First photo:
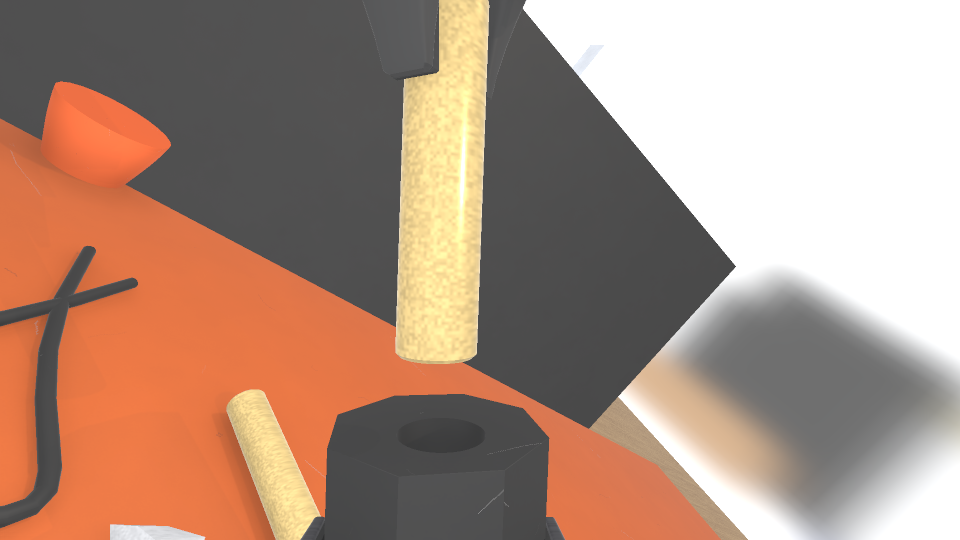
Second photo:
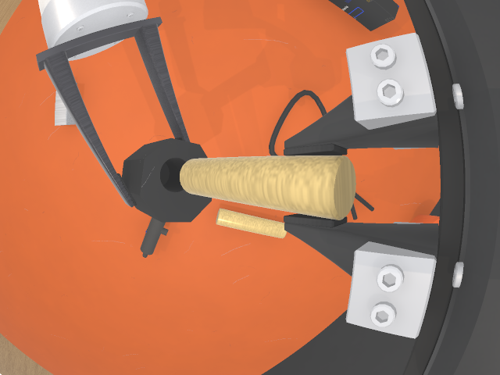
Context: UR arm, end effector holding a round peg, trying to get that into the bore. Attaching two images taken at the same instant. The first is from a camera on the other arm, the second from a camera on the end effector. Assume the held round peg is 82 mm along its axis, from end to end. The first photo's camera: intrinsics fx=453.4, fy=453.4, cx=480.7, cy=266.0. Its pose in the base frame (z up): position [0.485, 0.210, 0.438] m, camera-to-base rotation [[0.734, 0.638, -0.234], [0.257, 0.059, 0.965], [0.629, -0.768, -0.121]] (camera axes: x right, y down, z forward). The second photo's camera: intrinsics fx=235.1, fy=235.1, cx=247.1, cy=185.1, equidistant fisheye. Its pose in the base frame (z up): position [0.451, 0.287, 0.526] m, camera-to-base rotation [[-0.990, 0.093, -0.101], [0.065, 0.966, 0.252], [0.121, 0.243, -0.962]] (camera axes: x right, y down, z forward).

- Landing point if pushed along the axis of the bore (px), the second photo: (179, 175)

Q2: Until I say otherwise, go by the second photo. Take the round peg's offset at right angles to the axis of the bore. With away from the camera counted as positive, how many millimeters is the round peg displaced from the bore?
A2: 2.3 mm
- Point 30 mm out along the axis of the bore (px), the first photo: (446, 305)
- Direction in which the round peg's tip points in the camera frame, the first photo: [-0.04, 1.00, 0.02]
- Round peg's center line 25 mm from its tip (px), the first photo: (439, 249)

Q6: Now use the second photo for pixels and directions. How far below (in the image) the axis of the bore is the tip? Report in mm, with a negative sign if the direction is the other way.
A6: 0.0
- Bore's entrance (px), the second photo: (175, 175)
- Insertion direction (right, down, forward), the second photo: [-0.69, -0.07, 0.72]
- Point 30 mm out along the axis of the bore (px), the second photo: (203, 177)
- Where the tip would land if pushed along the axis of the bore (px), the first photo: (433, 431)
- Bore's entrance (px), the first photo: (441, 433)
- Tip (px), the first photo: (436, 355)

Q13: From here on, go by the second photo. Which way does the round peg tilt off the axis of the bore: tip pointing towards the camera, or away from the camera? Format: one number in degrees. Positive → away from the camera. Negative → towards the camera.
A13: 0
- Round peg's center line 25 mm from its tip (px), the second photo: (222, 178)
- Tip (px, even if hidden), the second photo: (194, 176)

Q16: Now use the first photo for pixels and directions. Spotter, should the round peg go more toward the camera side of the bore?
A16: Yes
